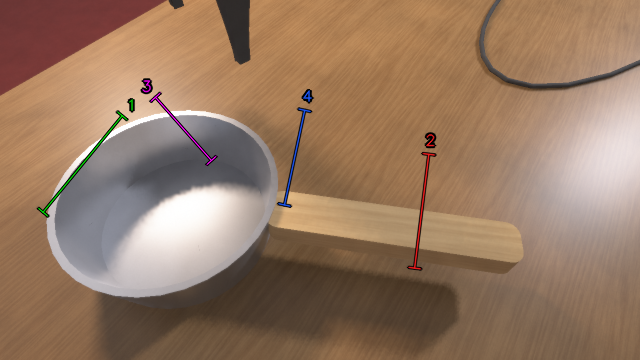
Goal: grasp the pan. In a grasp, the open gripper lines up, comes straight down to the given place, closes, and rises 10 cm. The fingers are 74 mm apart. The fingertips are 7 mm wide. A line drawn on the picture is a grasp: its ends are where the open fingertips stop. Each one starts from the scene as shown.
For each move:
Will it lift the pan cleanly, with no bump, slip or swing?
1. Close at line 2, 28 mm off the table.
No
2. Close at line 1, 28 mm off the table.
No
